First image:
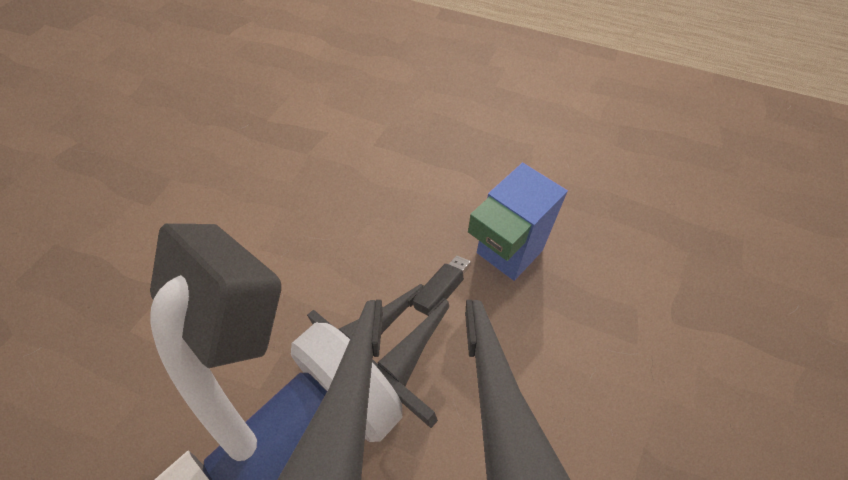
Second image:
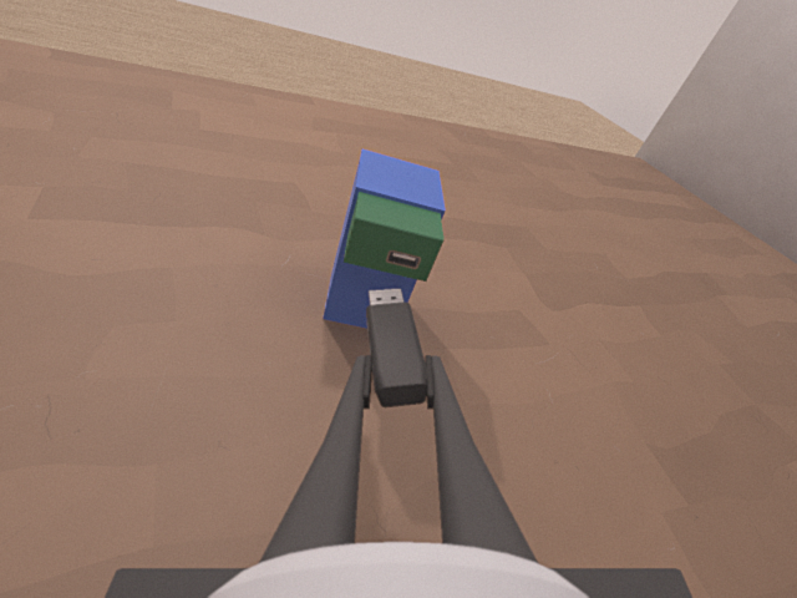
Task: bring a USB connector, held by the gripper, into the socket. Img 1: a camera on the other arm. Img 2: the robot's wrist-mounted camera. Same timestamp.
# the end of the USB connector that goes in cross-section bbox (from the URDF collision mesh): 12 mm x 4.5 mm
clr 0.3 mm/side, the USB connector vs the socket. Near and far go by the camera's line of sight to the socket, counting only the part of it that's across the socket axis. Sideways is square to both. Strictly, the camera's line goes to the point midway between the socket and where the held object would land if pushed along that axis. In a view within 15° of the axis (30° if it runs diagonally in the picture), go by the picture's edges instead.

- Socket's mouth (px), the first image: (494, 244)
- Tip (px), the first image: (463, 260)
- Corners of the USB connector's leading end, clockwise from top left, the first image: (456, 255), (470, 260), (471, 265), (457, 259)
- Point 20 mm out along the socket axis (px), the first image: (476, 261)
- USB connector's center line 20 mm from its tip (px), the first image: (447, 278)
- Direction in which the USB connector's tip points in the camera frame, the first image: [0.59, -0.60, 0.53]
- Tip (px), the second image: (384, 294)
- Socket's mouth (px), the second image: (403, 259)
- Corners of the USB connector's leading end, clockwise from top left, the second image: (368, 290), (400, 288), (400, 297), (369, 300)
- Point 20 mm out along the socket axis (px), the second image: (404, 289)
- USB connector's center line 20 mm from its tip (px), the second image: (391, 328)
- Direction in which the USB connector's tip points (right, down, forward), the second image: [-0.13, -0.59, 0.80]
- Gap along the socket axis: 24.6 mm
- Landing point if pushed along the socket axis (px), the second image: (386, 256)
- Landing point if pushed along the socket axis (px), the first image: (486, 239)

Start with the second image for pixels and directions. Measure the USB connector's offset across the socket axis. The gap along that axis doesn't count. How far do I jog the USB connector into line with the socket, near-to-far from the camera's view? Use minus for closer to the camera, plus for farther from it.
+1.3 mm

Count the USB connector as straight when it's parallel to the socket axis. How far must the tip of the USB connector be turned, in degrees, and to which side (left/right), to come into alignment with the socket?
7 degrees, right

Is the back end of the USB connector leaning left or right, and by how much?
Right, 7°

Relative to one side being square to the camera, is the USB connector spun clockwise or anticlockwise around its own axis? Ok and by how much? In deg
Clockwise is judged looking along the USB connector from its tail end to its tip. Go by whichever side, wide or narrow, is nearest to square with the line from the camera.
7° clockwise

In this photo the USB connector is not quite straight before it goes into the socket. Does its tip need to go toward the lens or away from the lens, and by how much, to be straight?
Toward the lens, 4°

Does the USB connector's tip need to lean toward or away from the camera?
It needs to lean toward the camera.

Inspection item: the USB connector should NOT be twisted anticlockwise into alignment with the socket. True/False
True

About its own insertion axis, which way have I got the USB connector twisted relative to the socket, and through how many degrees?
Counterclockwise, through 17 degrees.

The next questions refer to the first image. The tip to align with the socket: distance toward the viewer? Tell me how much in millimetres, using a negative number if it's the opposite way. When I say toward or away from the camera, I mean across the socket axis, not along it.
3.0

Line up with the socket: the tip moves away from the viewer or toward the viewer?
Toward
